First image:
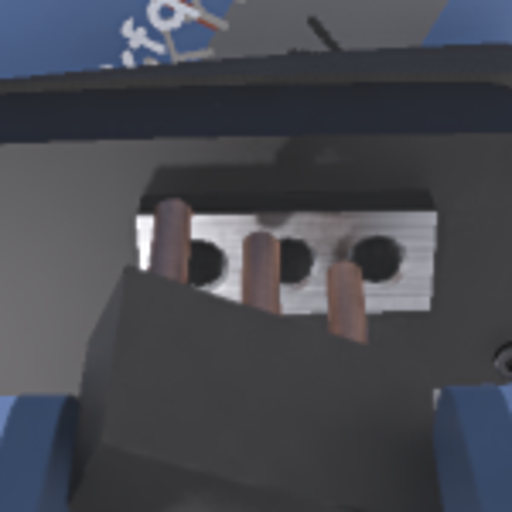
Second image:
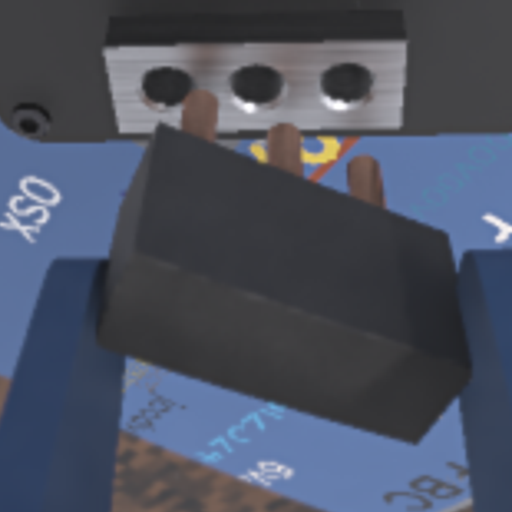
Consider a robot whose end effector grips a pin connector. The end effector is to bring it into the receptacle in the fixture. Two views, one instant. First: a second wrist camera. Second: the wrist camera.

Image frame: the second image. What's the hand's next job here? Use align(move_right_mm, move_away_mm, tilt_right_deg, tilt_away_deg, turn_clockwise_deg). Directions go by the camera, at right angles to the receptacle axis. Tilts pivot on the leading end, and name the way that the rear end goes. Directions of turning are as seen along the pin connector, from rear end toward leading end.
align(-3.7, -5.1, 0, 13, -26)
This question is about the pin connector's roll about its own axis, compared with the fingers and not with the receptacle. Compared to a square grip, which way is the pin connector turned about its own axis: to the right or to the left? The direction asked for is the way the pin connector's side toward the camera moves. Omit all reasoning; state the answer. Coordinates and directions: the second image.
Right
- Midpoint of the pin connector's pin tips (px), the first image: [260, 245]
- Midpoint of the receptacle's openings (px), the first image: [287, 265]
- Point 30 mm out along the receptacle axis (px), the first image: [294, 401]
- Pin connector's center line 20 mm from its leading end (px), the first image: [260, 362]
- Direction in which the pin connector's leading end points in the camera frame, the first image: [-0.01, -0.66, 0.75]
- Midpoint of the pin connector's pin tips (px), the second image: [283, 137]
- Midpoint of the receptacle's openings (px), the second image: [256, 88]
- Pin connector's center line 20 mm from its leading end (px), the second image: [285, 228]
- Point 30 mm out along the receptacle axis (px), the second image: [252, 269]
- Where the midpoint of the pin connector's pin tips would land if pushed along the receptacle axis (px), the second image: [283, 116]
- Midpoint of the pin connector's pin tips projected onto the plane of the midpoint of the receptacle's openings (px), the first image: [260, 230]
